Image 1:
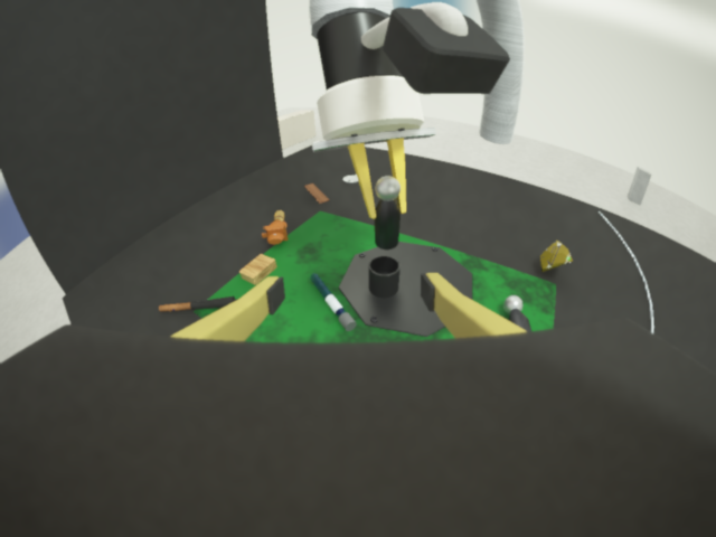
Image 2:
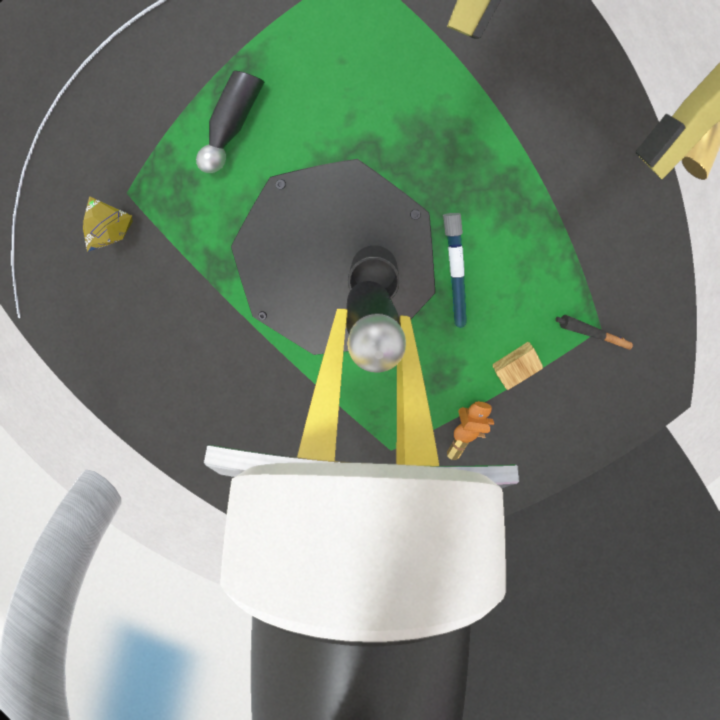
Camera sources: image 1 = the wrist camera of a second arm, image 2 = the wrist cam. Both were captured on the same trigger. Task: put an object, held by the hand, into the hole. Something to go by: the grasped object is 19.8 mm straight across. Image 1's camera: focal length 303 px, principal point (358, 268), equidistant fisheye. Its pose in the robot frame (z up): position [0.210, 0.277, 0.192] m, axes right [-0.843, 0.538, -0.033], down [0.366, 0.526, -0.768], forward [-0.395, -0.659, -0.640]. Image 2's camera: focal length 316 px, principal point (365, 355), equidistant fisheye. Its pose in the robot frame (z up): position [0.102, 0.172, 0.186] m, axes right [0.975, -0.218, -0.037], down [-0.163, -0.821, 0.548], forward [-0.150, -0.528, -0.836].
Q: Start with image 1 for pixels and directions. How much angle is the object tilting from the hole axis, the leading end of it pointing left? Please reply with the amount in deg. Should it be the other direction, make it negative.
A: 0
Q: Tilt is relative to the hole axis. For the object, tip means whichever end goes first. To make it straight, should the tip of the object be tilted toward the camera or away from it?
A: The tip should be tilted 11° toward the camera.
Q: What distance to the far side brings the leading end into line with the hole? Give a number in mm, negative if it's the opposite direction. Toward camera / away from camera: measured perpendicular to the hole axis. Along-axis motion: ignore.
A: -2.2
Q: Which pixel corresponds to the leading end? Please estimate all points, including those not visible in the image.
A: (386, 241)
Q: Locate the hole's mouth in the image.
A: (384, 265)
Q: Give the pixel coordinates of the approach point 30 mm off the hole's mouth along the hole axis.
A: (385, 235)
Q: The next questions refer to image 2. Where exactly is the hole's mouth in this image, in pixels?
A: (373, 282)
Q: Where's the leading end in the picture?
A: (368, 301)
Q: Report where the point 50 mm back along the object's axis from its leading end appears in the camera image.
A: (376, 340)
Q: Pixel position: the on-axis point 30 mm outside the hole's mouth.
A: (372, 305)
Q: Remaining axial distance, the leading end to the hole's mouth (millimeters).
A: 23.1 mm
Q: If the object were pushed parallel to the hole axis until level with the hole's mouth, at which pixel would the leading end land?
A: (369, 284)
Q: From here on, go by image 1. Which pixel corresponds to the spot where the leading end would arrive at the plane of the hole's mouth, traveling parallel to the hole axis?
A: (386, 263)
